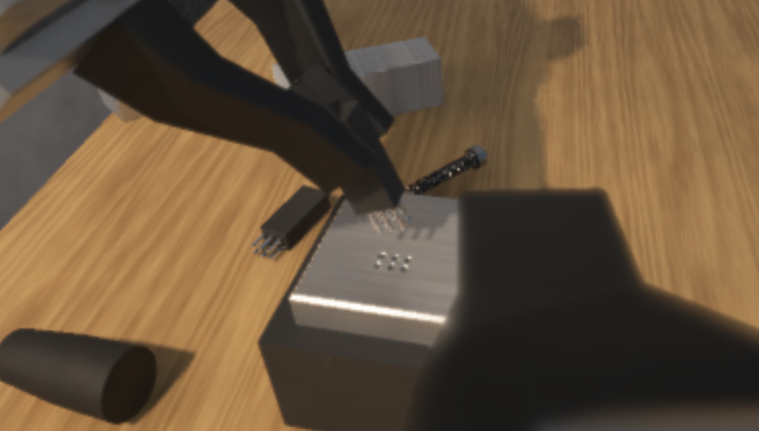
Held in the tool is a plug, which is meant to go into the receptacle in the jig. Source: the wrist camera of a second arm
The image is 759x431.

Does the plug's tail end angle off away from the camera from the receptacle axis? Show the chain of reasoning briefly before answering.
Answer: Tip at (394, 225)
10 mm back along its center line: (377, 195)
If it were straight, that would be at (390, 195)
The difference has a component of 2.9 px away from the camera
At about 2.49 px/mm, that's 2.9 / 2.49 = 1.2 mm
Its tail end leans asin(1.2 / 10) = 7° that way, so its tip points toward the camera
Answer: Yes

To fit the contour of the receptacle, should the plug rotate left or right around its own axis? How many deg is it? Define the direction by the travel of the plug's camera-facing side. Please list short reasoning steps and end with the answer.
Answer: Across its tip, its midline runs from (381, 227) to (407, 223)
Matched to the receptacle, that would run from (380, 227) to (407, 223)
So it's rolled about 2° left
Answer: Right, 2 deg

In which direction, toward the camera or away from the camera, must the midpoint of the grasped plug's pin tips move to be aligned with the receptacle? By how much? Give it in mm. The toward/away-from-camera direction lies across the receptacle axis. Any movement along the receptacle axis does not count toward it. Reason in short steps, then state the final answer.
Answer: Tip at (394, 225), receptacle at (393, 262)
Gap along the axis ≈ 8.3 mm
Pushed straight in, it lands at (397, 249)
Its miss has a component of 12.5 px away from the camera
Scale that way ≈ 2.62 px/mm
Offset = 12.5 / 2.62 = 4.8 mm
Answer: Toward, 4.8 mm

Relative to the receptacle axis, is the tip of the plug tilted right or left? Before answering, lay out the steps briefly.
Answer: Tip at (394, 225)
10 mm back along its center line: (377, 195)
If it were straight, that would be at (390, 195)
The difference has a component of 12.8 px left
At about 4.04 px/mm, that's 12.8 / 4.04 = 3.2 mm
Its tail end leans asin(3.2 / 10) = 19° that way, so its tip points right
Answer: Right

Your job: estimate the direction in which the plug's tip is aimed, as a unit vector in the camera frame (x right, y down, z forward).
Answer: [0.36, 0.76, 0.54]
